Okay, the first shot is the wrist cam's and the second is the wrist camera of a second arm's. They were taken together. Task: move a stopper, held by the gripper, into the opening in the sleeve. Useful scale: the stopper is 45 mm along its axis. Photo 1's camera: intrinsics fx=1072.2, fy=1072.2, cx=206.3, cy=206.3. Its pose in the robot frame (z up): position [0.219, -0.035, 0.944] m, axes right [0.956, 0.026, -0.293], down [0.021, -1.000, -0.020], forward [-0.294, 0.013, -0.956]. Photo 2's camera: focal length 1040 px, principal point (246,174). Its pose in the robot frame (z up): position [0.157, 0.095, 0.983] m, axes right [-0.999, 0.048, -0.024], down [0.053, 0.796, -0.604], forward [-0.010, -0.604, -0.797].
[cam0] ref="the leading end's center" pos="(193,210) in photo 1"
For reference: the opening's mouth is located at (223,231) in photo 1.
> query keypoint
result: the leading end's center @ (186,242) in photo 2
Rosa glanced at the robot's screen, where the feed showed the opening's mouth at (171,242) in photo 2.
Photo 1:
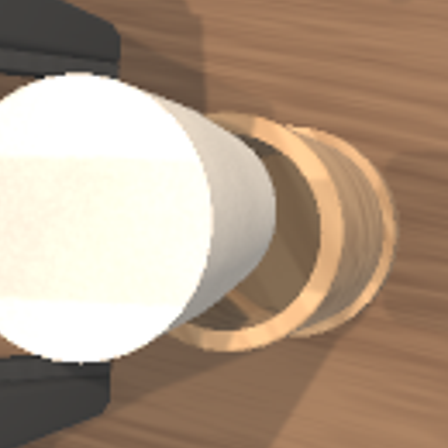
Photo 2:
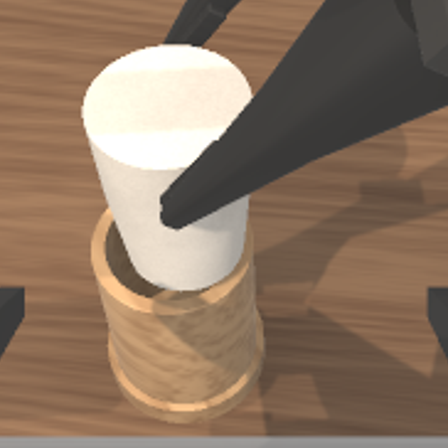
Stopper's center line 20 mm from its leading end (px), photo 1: (148,213)
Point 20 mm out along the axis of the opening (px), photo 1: (182,232)
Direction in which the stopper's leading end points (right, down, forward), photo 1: [0.28, -0.02, 0.96]
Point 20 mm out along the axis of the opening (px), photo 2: (164,190)
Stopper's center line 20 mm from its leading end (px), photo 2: (178,186)
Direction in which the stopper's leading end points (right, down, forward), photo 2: [0.04, 0.63, 0.77]
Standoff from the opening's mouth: 0.005 m
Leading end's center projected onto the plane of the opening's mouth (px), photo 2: (187,253)
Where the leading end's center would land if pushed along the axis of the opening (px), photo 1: (202,210)
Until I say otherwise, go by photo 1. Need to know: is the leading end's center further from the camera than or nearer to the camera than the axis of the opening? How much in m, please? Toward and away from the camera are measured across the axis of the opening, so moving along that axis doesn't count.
Further, 0.004 m
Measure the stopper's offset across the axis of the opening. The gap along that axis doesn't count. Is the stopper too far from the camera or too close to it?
Too far from the camera, by 4 mm.
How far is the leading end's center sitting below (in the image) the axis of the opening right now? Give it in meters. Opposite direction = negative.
-0.003
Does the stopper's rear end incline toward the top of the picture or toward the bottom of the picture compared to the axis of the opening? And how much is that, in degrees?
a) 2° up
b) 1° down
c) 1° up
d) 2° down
d
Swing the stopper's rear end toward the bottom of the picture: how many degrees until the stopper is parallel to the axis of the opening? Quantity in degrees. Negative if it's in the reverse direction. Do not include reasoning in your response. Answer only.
-2
